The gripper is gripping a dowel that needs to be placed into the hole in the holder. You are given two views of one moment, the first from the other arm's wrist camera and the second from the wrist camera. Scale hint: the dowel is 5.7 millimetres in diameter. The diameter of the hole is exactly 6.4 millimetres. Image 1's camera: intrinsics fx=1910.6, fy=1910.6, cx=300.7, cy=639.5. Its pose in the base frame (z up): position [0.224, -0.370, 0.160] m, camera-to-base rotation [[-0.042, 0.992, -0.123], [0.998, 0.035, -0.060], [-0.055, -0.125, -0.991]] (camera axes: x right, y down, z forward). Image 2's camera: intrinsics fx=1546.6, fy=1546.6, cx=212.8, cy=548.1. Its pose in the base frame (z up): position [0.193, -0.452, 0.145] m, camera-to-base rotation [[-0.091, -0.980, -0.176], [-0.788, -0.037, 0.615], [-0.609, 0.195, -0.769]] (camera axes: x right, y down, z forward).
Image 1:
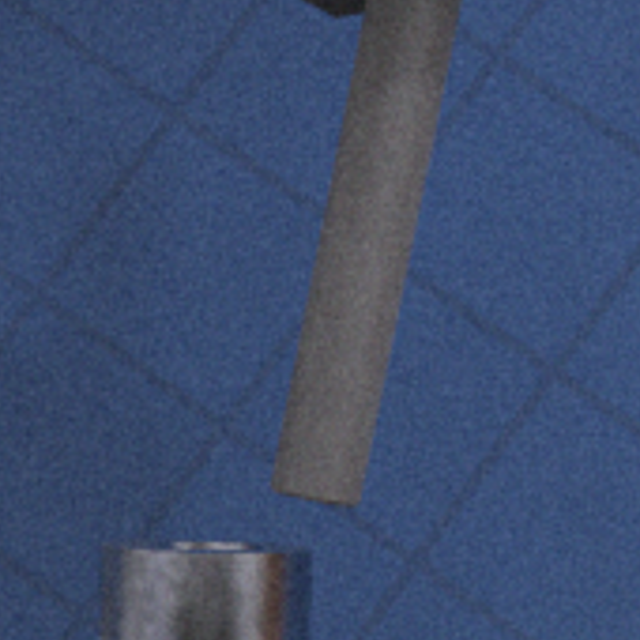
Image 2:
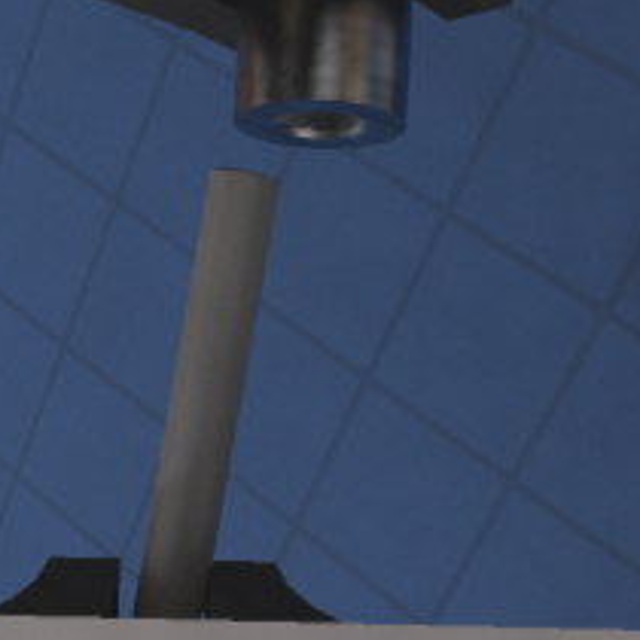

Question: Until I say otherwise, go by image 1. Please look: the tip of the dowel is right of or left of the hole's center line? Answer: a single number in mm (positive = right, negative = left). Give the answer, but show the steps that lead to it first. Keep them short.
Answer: Leading end at (313, 499), hole at (207, 546)
Gap along the axis ≈ 3.1 mm
Pushed straight in, it lands at (312, 549)
Its miss has a component of 105.2 px right
Scale that way ≈ 15.93 px/mm
Offset = 105.2 / 15.93 = 6.6 mm
Final answer: 6.6
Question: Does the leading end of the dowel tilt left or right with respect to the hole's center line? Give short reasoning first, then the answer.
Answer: Leading end at (313, 499)
20 mm back along its center line: (378, 179)
If it were straight, that would be at (323, 173)
The difference has a component of 55.1 px right
At about 16.29 px/mm, that's 55.1 / 16.29 = 3.4 mm
Its rear end leans asin(3.4 / 20) = 10° that way, so its leading end points left
Final answer: left
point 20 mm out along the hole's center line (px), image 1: (214, 222)
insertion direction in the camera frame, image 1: [-0.03, 0.99, 0.11]
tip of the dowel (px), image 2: (247, 174)
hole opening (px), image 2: (319, 125)
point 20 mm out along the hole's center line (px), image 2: (306, 384)
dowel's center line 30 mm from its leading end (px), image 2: (180, 543)
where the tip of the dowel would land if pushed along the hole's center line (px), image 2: (249, 135)
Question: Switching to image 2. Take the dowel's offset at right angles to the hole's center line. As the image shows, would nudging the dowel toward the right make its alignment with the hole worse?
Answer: No
